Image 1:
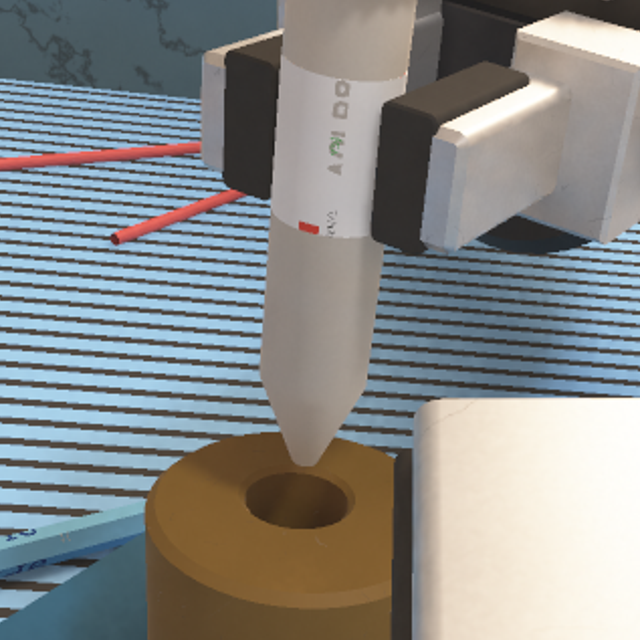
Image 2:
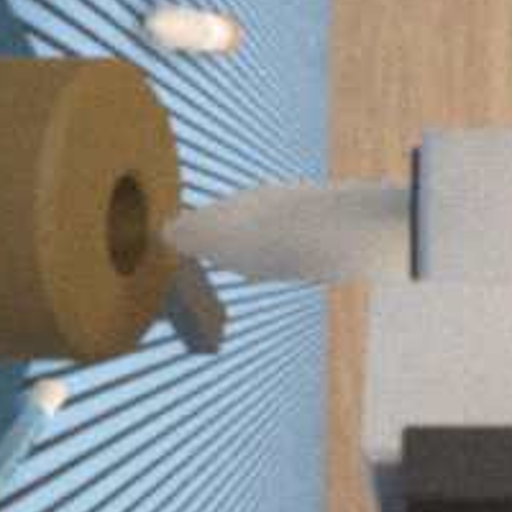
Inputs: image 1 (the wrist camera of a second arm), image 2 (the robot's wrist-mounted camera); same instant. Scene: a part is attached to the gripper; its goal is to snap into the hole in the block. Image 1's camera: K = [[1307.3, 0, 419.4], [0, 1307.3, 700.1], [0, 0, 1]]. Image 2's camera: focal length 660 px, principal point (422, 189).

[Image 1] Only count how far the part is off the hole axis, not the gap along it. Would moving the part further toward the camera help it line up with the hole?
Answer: Yes
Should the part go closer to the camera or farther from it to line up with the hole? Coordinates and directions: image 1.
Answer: Closer
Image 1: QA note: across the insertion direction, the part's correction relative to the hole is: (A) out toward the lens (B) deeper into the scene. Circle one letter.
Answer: A
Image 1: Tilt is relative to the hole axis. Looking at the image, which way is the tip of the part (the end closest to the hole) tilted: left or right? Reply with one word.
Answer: left
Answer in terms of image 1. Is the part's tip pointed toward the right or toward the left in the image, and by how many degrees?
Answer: Toward the left, 1.6°
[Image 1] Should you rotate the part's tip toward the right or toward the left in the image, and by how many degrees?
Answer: Toward the right, 1.6°
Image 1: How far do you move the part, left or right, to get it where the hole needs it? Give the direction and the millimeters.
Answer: 0.9 mm left
